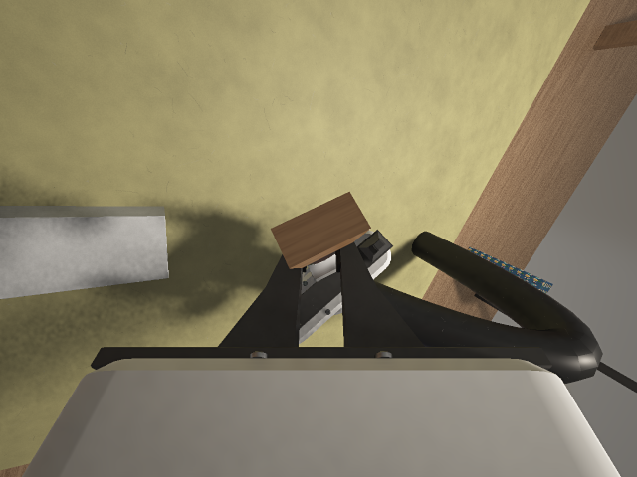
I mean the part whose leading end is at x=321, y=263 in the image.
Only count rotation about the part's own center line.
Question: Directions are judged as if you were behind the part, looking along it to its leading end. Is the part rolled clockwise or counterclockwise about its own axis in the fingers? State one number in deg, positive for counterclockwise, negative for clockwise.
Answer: +27

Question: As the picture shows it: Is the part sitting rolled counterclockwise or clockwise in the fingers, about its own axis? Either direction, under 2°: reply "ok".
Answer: counterclockwise

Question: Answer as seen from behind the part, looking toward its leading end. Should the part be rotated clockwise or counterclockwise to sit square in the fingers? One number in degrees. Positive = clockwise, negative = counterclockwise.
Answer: +27
